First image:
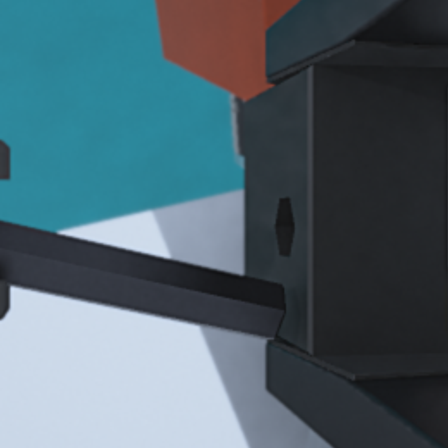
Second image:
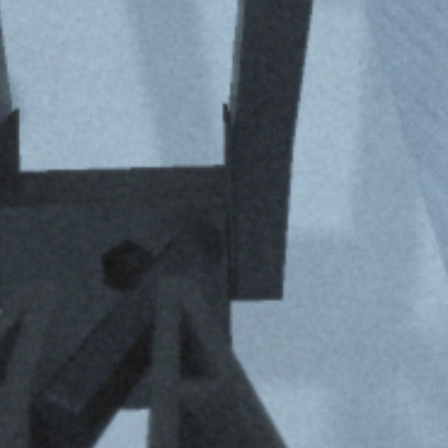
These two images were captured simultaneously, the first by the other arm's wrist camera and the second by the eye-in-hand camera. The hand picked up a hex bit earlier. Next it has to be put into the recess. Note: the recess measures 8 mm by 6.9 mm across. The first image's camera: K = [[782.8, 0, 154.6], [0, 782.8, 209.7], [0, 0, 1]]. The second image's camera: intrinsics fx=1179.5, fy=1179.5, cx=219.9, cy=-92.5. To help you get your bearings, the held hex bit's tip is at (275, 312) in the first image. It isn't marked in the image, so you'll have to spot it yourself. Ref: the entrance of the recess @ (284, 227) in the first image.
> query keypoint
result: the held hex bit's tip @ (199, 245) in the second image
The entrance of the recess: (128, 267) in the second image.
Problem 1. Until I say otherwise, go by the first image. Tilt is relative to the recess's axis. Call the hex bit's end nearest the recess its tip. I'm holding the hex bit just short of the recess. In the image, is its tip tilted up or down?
Down

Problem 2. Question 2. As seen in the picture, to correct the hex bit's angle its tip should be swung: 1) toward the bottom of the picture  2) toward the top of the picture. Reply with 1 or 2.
2

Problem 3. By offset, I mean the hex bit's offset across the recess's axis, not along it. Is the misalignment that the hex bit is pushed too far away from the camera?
No

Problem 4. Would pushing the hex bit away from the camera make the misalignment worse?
No

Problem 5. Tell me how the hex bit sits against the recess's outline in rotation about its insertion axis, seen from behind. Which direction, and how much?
Counterclockwise, 10 degrees

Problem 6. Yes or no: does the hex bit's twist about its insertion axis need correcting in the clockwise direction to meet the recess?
Yes

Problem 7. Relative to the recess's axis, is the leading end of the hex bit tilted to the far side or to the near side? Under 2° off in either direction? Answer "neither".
far side

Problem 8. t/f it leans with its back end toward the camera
true
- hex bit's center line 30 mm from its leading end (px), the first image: (12, 255)
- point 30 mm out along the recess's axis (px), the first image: (26, 227)
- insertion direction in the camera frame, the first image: [0.99, 0.00, 0.14]
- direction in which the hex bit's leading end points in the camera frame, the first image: [0.95, 0.23, 0.21]
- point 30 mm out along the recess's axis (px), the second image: (113, 374)
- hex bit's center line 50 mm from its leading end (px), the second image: (75, 405)
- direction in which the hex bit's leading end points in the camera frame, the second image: [0.21, -0.01, 0.98]
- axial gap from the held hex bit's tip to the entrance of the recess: 2.2 mm
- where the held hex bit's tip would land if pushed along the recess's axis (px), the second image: (199, 239)
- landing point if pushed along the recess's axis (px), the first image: (294, 312)

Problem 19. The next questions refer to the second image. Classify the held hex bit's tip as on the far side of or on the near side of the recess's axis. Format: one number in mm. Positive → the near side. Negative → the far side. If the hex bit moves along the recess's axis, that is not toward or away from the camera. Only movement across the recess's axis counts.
4.4

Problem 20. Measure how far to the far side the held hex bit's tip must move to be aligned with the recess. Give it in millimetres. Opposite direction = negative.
4.4
